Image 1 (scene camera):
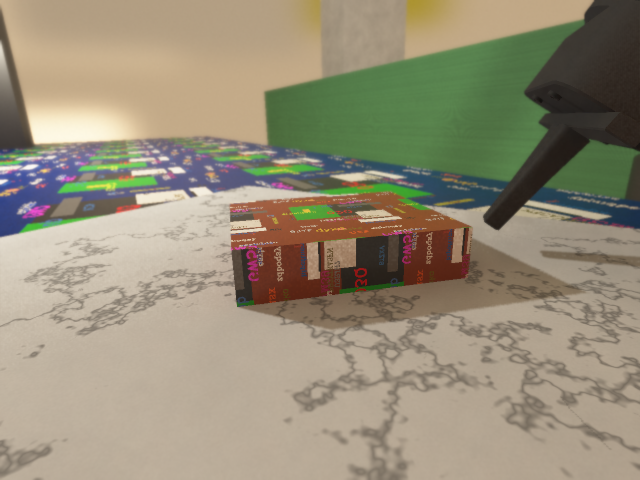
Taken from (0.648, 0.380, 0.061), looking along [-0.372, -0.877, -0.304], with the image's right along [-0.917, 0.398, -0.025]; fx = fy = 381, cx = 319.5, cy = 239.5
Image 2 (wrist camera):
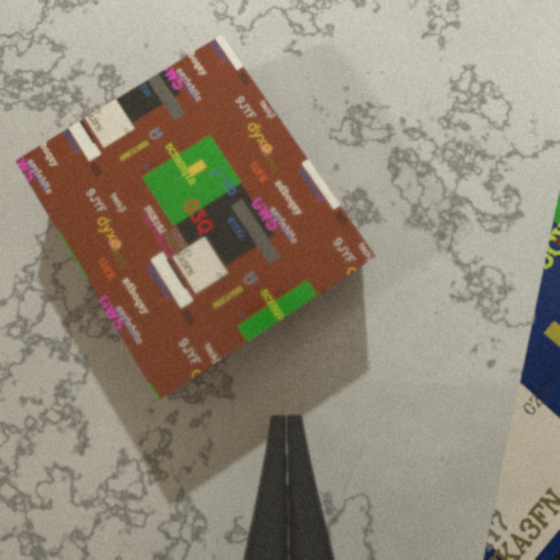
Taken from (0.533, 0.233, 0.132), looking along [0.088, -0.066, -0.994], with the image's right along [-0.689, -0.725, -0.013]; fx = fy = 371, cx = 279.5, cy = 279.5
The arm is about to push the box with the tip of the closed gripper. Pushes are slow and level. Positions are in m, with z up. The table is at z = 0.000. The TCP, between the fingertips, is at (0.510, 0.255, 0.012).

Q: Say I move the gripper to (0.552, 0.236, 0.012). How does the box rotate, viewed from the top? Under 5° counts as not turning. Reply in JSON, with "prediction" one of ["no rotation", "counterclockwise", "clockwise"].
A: {"prediction": "no rotation"}
